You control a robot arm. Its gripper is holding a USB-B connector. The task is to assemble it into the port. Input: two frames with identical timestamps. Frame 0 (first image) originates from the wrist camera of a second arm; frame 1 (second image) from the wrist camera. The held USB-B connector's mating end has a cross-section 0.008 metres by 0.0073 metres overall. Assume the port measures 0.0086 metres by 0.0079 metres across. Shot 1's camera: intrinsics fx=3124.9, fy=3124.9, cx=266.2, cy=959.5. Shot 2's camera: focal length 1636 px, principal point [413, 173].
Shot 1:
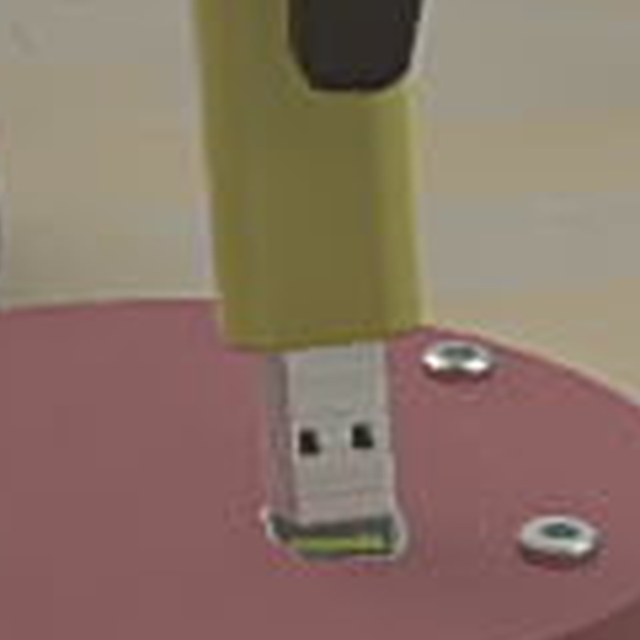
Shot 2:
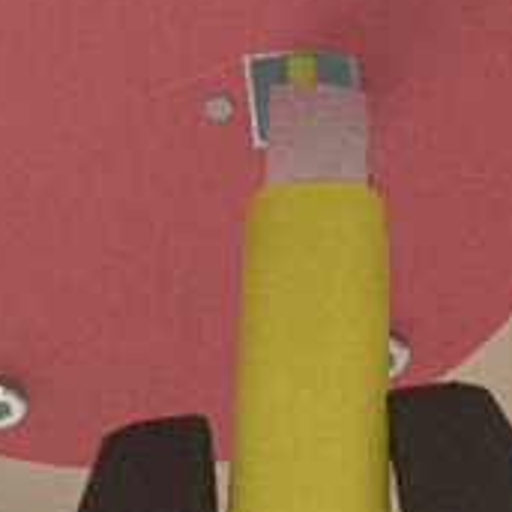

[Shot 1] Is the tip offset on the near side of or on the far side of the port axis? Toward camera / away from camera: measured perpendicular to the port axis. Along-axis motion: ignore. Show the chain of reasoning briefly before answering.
Shot 1: tip at [333, 509], port at [338, 533]
Shot 2: tip at [321, 117], port at [304, 96]
Let g be the gap along the axis, d the offset away from shot 1's camera, and s the offset to the right in shot 1
s ≈ -0.4 mm
In shot 1 it looks 1.5 mm out along the axis: 0.92 g + 0.39 d = 1.5
In shot 2 it looks 1.1 mm across the axis (right is positive): -0.98 d + 0.21 s = 1.1
Solving: g = 2.1 mm, d = -1.2 mm
Final answer: Near side
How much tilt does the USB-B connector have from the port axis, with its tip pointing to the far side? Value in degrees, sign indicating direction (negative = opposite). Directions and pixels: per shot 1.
-6
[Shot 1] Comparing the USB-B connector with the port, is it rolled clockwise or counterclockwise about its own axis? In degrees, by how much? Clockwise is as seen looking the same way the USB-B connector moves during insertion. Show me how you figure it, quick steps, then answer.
Across its tip, its midline runs from [274, 516] to [392, 502]
Matched to the port, that would run from [274, 516] to [392, 502]
So it's rolled about 0°
Final answer: 0 degrees
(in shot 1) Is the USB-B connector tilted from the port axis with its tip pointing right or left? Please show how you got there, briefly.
Tip at [333, 509]
20 mm back along its center line: [310, 208]
If it were straight, that would be at [345, 216]
The difference has a component of 35.3 px left
At about 15.65 px/mm, that's 35.3 / 15.65 = 2.3 mm
Its tail end leans asin(2.3 / 20) = 7° that way, so its tip points right
Final answer: Right
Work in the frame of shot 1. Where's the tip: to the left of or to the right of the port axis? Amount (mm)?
Left, 0.4 mm
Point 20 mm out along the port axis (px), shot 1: [350, 243]
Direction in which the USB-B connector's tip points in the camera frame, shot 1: [0.08, 0.91, 0.41]
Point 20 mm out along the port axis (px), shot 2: [330, 274]
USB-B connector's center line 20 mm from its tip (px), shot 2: [316, 320]
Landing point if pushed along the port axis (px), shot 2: [318, 100]
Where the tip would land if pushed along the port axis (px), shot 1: [332, 540]
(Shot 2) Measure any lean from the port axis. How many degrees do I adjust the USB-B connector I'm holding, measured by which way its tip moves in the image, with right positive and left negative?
-7°
